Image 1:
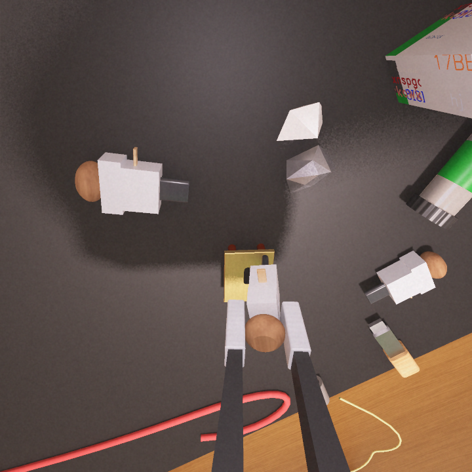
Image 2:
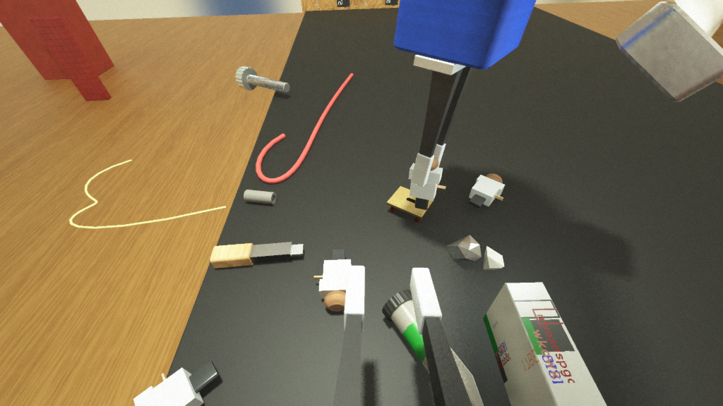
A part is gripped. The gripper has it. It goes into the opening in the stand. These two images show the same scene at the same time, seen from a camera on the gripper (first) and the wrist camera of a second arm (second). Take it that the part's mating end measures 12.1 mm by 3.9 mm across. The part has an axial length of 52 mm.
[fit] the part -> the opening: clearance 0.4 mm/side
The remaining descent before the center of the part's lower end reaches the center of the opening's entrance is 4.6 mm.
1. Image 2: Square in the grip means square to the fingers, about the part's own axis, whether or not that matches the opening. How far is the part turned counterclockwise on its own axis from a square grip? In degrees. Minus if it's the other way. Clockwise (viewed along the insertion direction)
11
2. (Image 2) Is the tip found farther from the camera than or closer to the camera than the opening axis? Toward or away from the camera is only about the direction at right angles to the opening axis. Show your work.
Image 2: tip at (420, 207), opening at (412, 200)
Image 1: tip at (265, 262), opening at (247, 276)
Let g be the gap along the axis, d the offset away from image 2's camera, and s the offset to the right in image 2
s ≈ 9.1 mm
In image 2 it looks -5.6 mm out along the axis: 0.73 g + 0.68 d - 0.01 s = -5.6
In image 1 it looks 11.6 mm across the axis (right is positive): -0.99 d - 0.13 s = 11.6
Solving: g = 4.5 mm, d = -12.9 mm
Answer: Closer
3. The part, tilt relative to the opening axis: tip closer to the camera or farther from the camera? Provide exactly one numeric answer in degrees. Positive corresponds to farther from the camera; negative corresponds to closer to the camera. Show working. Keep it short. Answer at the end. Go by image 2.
Tip at (420, 207)
20 mm back along its center line: (423, 189)
If it were straight, that would be at (423, 192)
The difference has a component of 3.1 px farther from the camera
At about 0.73 px/mm, that's 3.1 / 0.73 = 4.2 mm
Its rear end leans asin(4.2 / 20) = 12° that way, so its tip points closer to the camera
Answer: -12
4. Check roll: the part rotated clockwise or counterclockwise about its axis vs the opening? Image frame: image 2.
Counterclockwise
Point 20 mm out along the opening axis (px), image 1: (252, 299)
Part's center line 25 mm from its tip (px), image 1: (265, 296)
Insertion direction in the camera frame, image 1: [-0.10, -0.52, 0.85]
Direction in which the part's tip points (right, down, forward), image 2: [0.00, 0.85, 0.53]
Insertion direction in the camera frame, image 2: [0.02, 0.72, 0.70]
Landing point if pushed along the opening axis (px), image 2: (420, 211)
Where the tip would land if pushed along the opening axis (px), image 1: (264, 257)
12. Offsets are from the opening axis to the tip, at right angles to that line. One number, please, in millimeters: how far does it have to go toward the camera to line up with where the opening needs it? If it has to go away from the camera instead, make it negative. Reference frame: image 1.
-10.0 mm
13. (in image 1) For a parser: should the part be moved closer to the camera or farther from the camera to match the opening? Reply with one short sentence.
It should be moved farther from the camera.
